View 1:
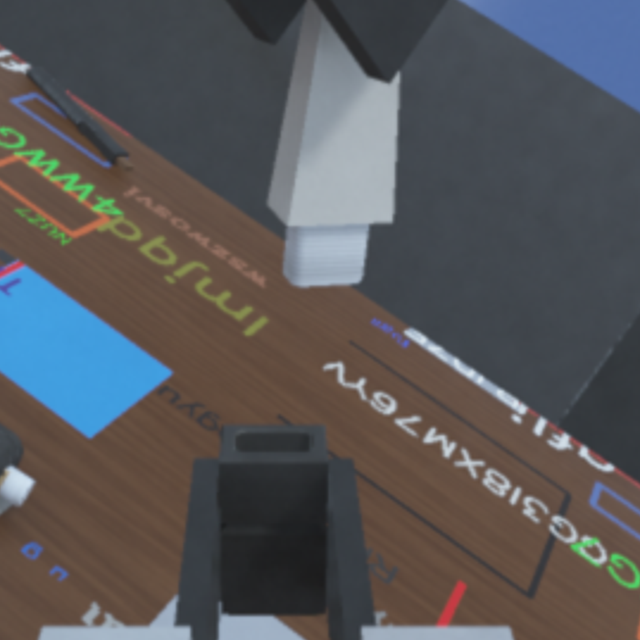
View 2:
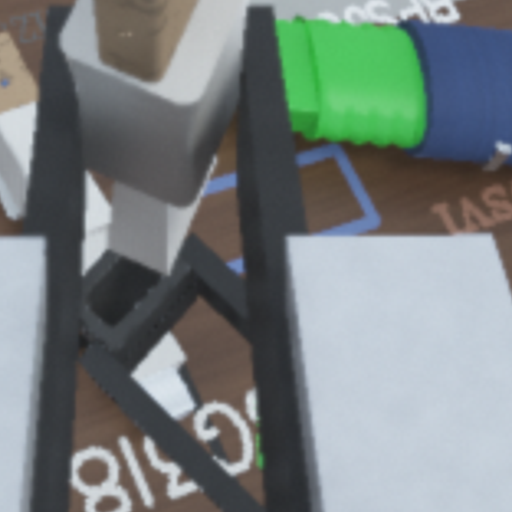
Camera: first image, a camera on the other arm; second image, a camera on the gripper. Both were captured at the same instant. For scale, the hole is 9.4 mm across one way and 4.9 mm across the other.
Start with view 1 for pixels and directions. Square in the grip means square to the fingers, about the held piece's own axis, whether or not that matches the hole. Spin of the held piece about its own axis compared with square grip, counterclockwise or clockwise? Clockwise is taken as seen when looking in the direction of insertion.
Clockwise
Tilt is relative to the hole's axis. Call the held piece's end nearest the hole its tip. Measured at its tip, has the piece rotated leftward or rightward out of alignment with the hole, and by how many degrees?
Leftward, 5°
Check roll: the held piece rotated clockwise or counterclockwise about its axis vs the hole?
Counterclockwise
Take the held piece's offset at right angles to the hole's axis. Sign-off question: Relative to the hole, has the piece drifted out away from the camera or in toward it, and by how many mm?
In toward the camera, 2 mm
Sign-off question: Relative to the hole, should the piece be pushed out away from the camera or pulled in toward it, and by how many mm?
Out away from the camera, 2 mm
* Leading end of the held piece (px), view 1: [322, 277]
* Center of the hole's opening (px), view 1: [273, 440]
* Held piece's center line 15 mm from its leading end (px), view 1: [336, 154]
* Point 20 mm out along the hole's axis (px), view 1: [273, 292]
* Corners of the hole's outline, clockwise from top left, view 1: [235, 430], [311, 430], [312, 451], [234, 451]
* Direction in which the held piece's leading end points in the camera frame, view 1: [-0.10, 0.94, 0.33]
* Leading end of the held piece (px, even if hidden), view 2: [162, 224]
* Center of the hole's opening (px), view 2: [125, 283]
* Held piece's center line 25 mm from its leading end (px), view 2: [161, 151]
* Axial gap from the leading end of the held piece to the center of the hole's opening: 23 mm
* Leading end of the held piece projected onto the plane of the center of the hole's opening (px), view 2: [173, 262]
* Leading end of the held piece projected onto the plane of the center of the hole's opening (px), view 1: [319, 451]
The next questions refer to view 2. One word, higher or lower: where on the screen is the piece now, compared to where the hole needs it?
higher
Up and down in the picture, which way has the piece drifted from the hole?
Up
